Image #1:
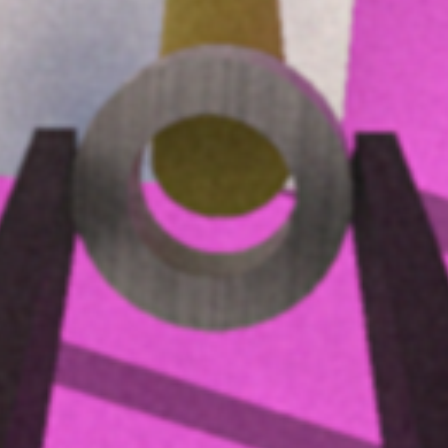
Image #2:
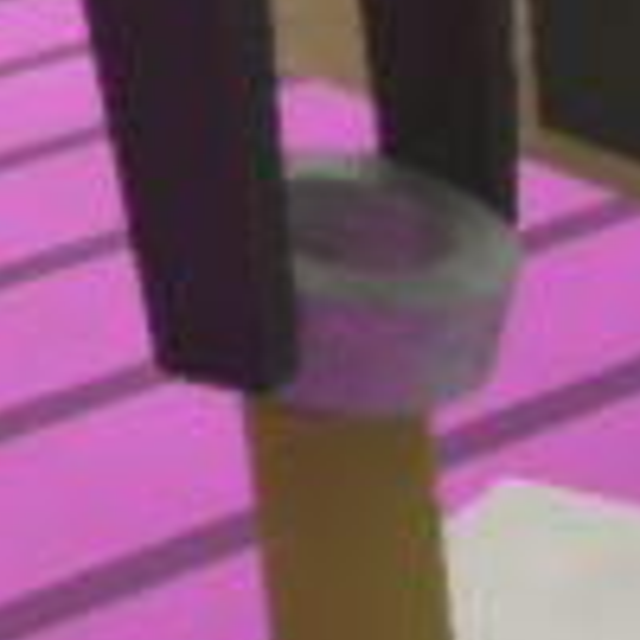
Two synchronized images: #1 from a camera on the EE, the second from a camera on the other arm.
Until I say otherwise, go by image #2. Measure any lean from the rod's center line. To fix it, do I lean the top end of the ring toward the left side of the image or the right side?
Left side

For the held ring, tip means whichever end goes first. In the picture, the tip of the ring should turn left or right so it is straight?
right

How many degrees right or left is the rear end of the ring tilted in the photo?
17° right.

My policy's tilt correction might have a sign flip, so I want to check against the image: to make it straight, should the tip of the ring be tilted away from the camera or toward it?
The tip should be tilted toward the camera.

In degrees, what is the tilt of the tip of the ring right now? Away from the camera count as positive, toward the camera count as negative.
+6°
